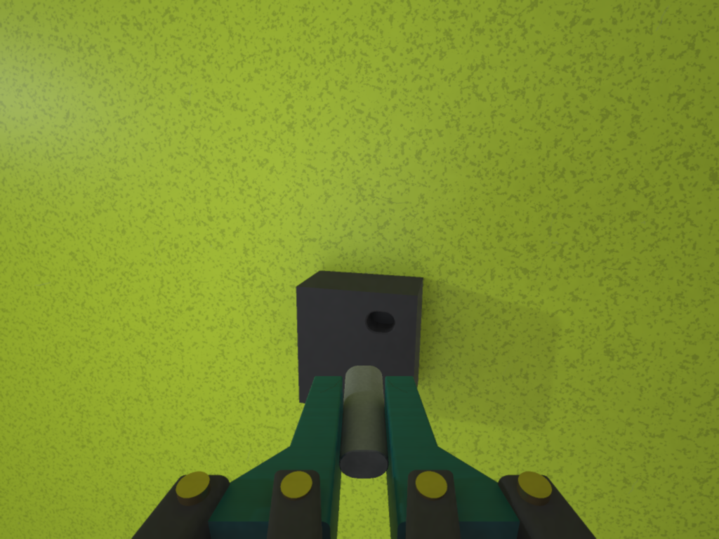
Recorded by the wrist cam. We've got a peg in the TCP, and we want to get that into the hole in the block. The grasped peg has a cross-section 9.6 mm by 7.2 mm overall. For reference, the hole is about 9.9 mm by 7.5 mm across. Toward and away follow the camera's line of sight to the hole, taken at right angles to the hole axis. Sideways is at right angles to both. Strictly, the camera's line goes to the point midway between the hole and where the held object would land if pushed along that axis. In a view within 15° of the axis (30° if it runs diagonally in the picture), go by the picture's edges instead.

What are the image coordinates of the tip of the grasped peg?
[363, 376]
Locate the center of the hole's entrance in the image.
[380, 322]
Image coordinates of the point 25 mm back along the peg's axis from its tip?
[363, 451]
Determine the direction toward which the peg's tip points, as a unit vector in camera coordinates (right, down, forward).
[0.00, -0.33, 0.94]
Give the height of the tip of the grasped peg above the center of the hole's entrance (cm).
3.3 cm
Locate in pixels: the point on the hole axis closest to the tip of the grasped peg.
[358, 366]
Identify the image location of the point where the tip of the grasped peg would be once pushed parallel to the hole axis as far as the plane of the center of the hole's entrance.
[384, 330]
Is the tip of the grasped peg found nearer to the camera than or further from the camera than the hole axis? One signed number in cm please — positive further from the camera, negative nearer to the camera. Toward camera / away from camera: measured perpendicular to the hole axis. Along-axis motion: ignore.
0.2
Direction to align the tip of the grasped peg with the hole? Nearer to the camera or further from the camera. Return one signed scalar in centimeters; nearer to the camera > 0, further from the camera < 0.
0.2
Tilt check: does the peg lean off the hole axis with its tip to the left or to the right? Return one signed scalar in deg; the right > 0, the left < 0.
-14.3
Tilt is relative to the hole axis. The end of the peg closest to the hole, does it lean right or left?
It leans left.
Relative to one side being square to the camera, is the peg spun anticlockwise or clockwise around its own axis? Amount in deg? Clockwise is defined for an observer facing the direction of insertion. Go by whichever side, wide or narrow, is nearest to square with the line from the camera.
0.0 deg
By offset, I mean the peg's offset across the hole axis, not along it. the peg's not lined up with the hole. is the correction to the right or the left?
to the left
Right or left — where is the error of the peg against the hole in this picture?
Right
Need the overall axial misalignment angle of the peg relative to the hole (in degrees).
14.4 deg
